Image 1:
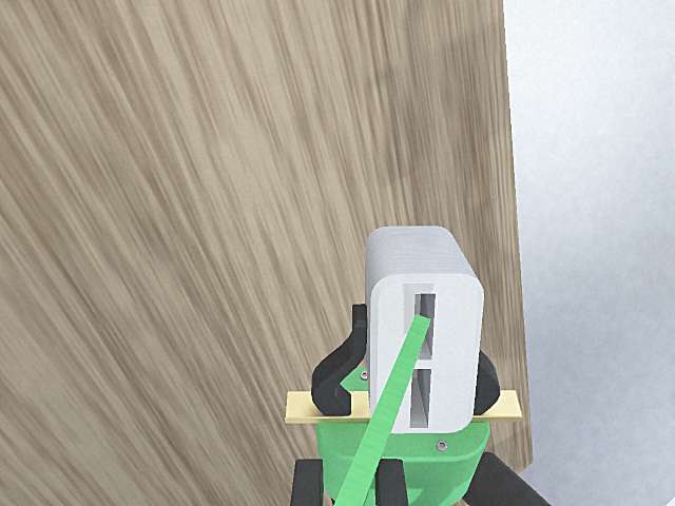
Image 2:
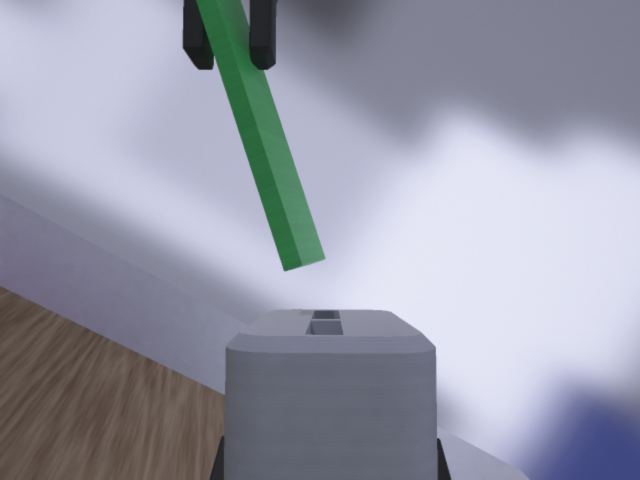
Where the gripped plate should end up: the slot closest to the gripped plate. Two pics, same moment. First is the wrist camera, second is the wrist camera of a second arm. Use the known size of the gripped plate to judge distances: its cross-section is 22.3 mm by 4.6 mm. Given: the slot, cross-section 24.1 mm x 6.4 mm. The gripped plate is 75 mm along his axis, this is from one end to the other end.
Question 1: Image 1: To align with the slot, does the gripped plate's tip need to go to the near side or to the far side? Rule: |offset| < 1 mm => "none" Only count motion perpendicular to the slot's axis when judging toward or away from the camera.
Far side

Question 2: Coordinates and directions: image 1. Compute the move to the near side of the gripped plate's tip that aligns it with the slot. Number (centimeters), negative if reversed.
-0.14

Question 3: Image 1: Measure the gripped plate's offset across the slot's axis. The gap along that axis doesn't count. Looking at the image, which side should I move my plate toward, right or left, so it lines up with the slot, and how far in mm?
Right, 4.6 mm

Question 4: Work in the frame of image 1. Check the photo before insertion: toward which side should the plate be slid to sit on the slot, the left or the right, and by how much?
The right, 4.6 mm

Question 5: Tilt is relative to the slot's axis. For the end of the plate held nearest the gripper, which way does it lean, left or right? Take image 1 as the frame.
left

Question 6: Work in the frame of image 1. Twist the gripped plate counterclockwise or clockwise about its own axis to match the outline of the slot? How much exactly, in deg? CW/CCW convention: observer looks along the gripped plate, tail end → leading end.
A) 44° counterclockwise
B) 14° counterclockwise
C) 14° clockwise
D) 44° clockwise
B

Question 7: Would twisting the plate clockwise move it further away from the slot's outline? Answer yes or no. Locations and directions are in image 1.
Yes

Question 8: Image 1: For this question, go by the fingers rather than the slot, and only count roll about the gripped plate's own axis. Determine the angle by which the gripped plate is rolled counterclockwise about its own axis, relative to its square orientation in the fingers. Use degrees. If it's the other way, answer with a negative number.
-14

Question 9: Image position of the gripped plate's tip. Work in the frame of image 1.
(413, 346)

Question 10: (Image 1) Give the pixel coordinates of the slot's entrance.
(423, 327)

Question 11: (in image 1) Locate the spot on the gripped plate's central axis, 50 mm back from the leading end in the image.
(366, 465)

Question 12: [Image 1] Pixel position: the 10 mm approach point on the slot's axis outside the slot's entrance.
(428, 343)

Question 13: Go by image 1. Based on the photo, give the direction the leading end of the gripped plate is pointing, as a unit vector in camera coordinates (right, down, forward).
[0.33, -0.36, 0.87]

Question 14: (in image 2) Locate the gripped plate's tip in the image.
(306, 265)

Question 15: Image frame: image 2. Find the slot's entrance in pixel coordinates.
(326, 314)

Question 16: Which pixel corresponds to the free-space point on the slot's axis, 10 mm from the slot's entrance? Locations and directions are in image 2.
(326, 273)

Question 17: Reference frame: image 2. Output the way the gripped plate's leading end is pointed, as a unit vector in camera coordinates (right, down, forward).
[0.31, 0.95, -0.05]

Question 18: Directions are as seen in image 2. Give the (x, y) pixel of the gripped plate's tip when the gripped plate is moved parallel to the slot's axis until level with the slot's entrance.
(306, 314)

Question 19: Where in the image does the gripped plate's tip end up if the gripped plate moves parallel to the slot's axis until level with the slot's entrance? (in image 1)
(408, 327)
